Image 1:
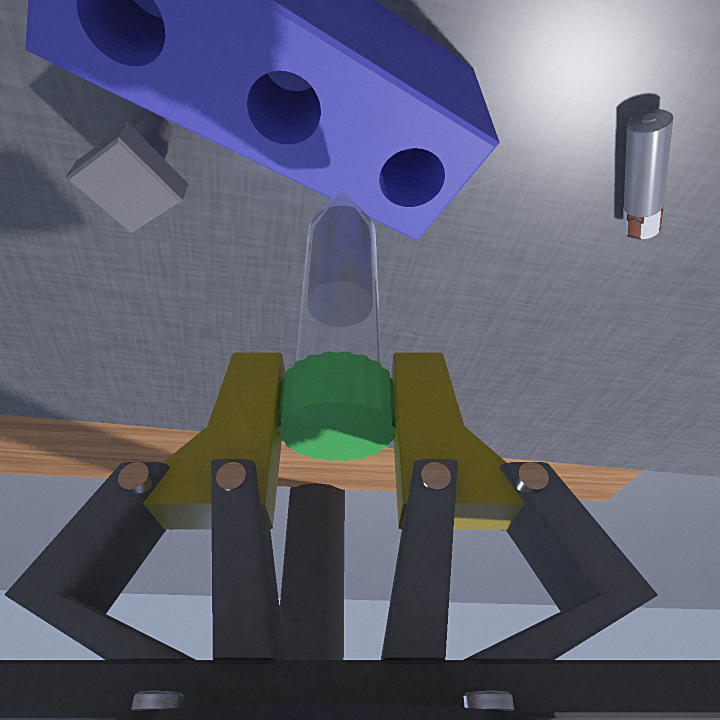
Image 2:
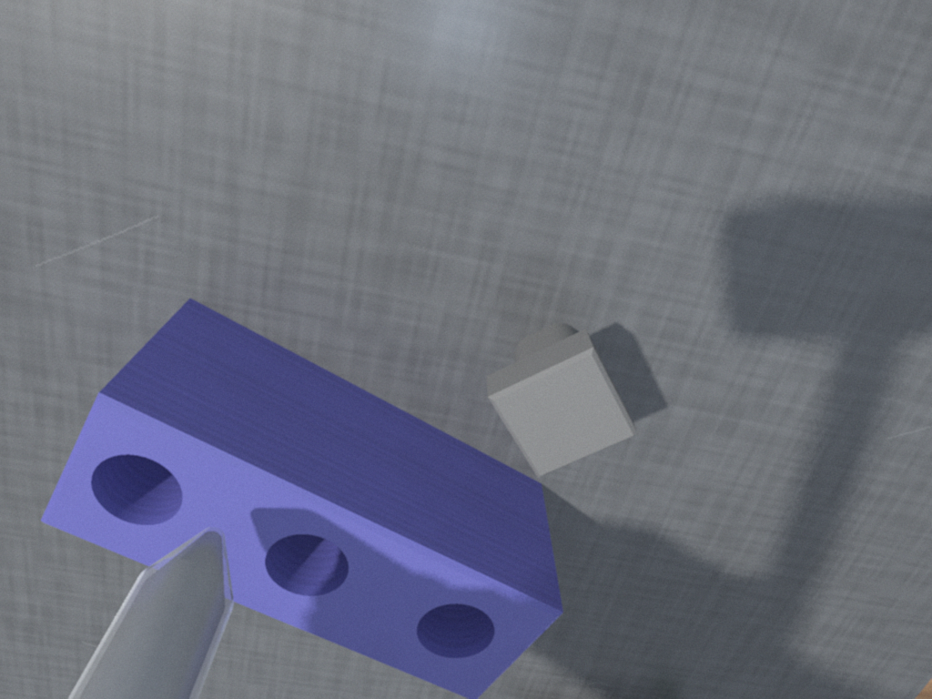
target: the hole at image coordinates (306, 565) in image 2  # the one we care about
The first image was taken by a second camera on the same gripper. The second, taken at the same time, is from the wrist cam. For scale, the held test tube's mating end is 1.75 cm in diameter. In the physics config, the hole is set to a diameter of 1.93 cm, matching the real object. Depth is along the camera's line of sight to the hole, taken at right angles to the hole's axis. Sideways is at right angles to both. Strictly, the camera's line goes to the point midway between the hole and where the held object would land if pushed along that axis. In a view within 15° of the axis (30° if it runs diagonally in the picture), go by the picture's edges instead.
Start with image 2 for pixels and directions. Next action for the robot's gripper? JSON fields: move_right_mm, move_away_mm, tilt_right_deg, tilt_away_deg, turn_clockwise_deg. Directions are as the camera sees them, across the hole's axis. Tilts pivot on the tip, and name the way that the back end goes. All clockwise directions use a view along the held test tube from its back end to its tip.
{"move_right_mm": 20.7, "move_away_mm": 12.9, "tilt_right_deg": 0, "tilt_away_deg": 0, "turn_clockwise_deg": 0}
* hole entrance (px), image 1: (284, 109)
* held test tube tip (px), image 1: (342, 198)
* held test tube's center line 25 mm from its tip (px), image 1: (341, 258)
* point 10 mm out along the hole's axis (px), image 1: (280, 128)
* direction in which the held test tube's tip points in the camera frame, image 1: [0.00, -0.78, 0.63]
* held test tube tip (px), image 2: (214, 535)
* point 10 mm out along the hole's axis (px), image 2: (297, 600)
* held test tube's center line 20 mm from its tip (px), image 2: (175, 615)
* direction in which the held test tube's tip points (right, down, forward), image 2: [-0.01, -0.45, 0.89]
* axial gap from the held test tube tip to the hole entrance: 11 mm
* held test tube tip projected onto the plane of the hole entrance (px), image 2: (231, 498)
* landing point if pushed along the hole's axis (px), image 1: (343, 175)

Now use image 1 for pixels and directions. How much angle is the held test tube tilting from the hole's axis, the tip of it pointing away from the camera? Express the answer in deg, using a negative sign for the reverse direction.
0.0
